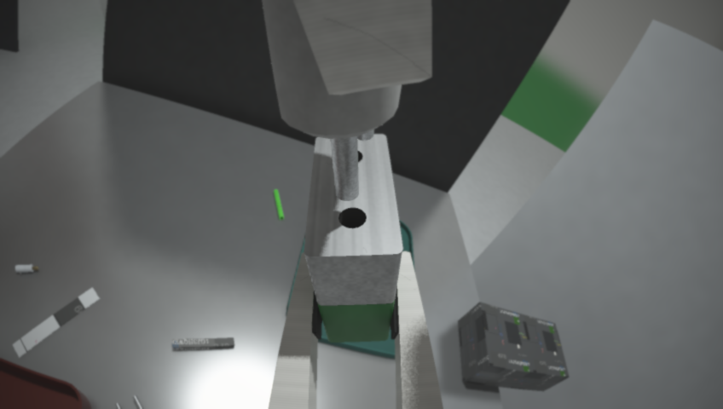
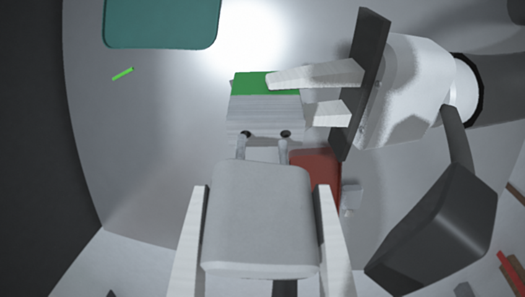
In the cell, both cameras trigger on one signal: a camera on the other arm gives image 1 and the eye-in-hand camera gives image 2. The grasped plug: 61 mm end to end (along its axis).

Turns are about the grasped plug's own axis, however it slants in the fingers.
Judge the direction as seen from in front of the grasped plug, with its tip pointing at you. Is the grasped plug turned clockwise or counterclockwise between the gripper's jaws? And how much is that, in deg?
12° counterclockwise
